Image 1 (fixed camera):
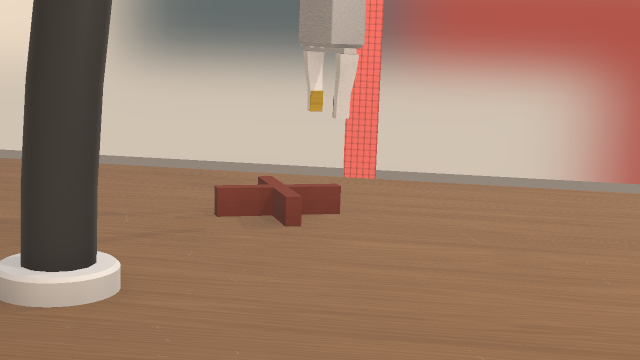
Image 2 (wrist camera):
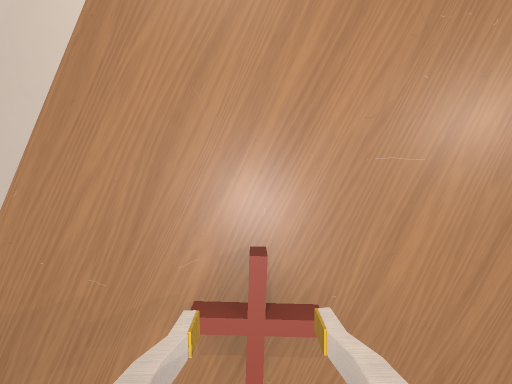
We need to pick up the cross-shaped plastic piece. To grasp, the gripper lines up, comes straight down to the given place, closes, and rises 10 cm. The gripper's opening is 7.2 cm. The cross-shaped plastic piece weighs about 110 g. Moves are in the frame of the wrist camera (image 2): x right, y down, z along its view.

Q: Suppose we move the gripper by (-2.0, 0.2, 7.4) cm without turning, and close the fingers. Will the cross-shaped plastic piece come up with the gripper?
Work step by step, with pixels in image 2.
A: Open fingertips: (194, 284) and (274, 282)
Their height above the table: 3.5 cm
Way in: clear.
Between the pads: nothing. They close 0.4 cm short of it.
Answer: No
